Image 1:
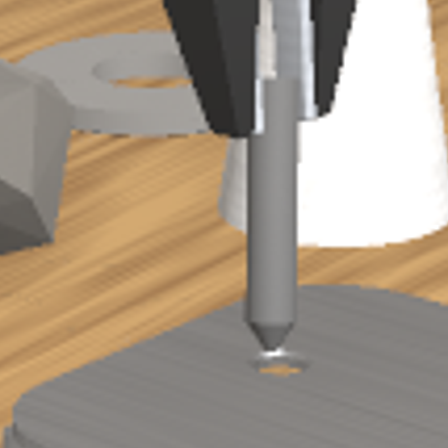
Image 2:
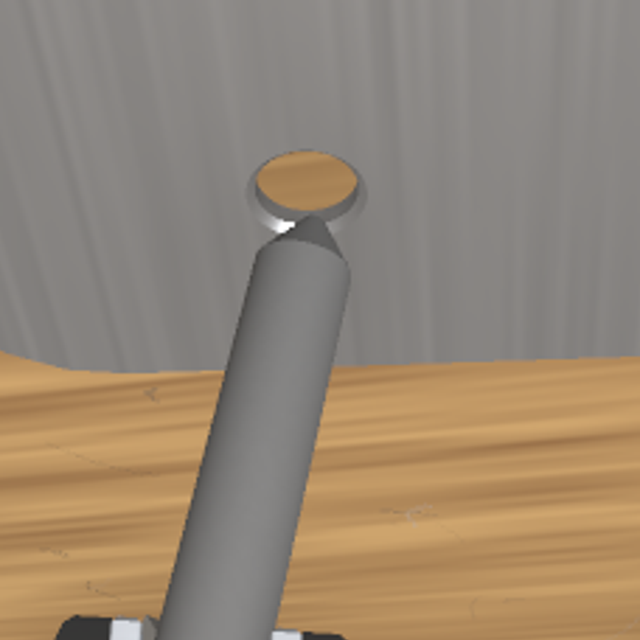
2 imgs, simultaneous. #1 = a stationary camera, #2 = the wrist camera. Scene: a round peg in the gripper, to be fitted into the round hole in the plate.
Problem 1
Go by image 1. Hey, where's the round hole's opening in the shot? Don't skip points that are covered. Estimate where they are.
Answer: (280, 362)
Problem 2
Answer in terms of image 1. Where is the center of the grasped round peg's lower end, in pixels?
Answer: (270, 351)
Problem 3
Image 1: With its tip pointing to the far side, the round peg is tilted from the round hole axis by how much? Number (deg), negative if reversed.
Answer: -15
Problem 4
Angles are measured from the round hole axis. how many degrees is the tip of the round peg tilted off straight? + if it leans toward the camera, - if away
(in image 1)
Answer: +15°
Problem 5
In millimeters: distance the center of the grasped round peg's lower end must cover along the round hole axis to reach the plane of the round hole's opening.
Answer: 1.4 mm
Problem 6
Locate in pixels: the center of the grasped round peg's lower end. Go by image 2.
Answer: (314, 221)
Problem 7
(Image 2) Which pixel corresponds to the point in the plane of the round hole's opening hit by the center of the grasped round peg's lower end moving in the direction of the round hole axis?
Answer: (314, 206)
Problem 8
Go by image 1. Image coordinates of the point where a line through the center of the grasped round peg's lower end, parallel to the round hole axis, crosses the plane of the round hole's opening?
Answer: (270, 360)
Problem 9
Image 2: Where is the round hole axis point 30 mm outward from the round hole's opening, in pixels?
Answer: (299, 584)
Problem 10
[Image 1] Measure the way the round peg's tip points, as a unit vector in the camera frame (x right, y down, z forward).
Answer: [0.01, 1.00, 0.08]
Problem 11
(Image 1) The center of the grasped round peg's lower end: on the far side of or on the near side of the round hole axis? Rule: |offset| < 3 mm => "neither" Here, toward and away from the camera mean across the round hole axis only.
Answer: neither
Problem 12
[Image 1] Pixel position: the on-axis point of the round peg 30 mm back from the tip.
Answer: (273, 121)
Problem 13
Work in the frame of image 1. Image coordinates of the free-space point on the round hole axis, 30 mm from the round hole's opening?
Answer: (281, 143)
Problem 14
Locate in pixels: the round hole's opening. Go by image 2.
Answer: (306, 195)
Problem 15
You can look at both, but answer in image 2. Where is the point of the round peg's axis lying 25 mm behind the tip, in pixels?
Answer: (231, 565)
